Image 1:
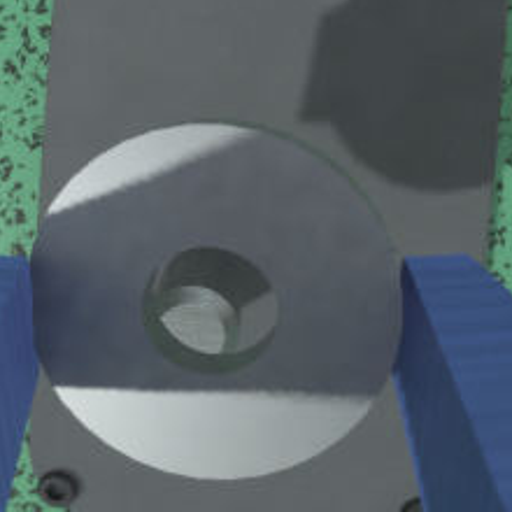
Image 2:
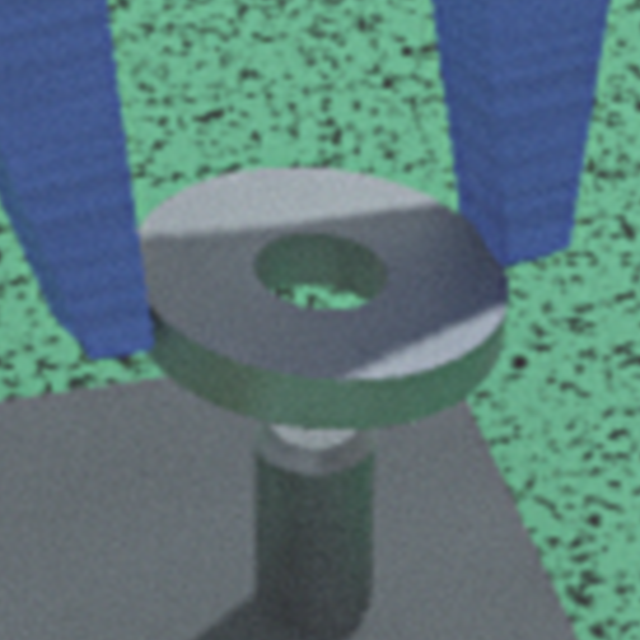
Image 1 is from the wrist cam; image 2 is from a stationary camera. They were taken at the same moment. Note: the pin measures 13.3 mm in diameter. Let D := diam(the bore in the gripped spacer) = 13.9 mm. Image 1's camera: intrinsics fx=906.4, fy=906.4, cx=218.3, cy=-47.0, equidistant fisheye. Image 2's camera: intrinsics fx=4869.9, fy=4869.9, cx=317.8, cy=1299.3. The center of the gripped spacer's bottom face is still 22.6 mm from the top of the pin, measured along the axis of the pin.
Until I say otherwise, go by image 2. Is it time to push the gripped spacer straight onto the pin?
Not yet. Tilt the gripped spacer's back end 5° to the left and 2° nearer to the camera, pivoting on its leading end. Shift the gripped spacer 13 mm further from the camera. Then slide it straight on.
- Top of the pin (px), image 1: (189, 336)
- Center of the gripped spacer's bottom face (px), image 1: (217, 295)
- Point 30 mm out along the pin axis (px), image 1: (169, 427)
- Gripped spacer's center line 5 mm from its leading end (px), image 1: (210, 308)
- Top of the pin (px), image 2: (315, 421)
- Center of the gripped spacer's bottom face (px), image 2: (315, 322)
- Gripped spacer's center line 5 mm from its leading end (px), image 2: (319, 281)
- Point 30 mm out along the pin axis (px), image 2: (317, 186)
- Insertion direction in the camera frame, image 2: [-0.01, 0.68, 0.73]
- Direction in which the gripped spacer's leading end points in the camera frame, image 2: [-0.10, 0.71, 0.70]
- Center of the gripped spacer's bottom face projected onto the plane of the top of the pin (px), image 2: (313, 498)
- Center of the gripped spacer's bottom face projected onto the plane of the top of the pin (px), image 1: (224, 247)
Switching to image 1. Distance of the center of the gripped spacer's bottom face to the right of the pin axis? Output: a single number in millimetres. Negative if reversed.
2
